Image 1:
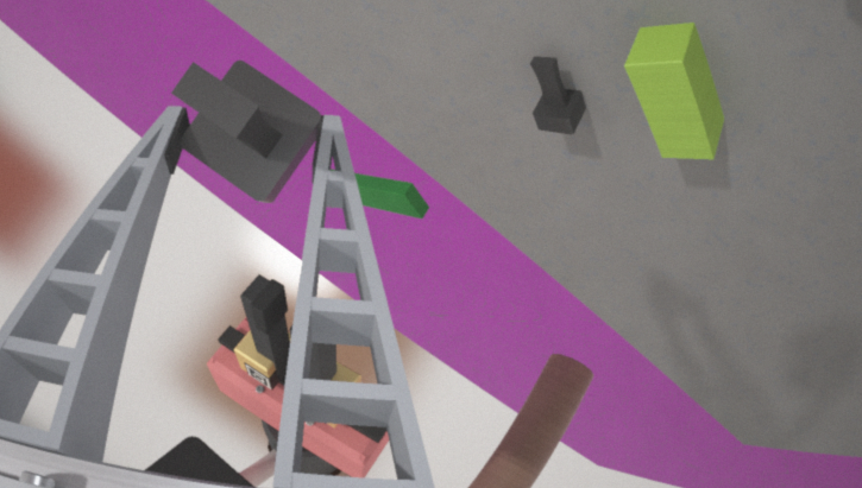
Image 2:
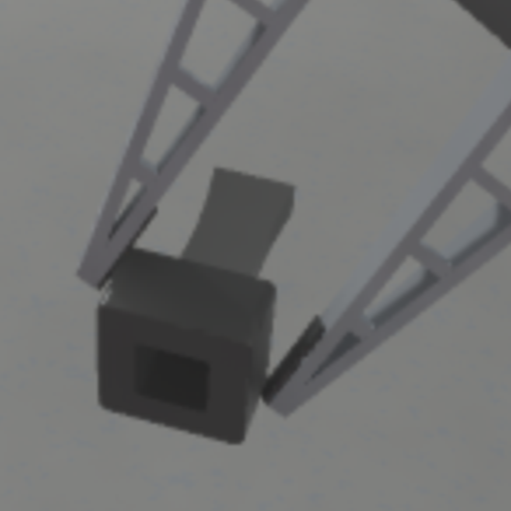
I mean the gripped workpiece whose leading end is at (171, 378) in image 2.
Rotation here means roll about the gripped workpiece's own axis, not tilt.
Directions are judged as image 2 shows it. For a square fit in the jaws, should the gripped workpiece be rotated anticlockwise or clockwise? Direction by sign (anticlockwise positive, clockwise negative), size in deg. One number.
-30
